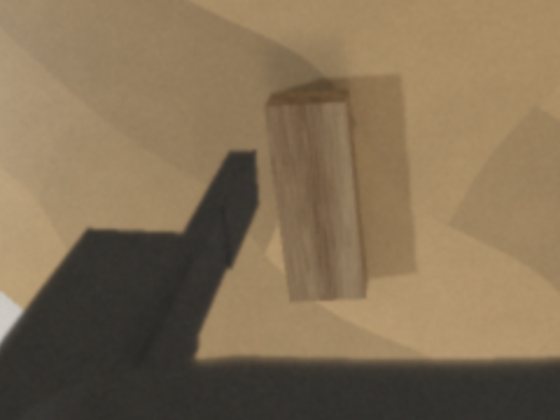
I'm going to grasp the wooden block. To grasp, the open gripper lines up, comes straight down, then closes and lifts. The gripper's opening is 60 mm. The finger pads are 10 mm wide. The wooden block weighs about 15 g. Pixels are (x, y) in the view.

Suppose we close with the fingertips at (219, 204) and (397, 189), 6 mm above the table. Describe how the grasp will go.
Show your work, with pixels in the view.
Way in: clear.
The fingers overlap it by 8 mm from their tips.
Width at the pads: 25 mm
Once gripped, the pads press on it head-on.
Weight: about 15 g
Center of mass: (318, 198), 0 mm horizontally from the middle of where it's gripped
The pads can hold that.
Answer: It's held firmly, and lifts cleanly.
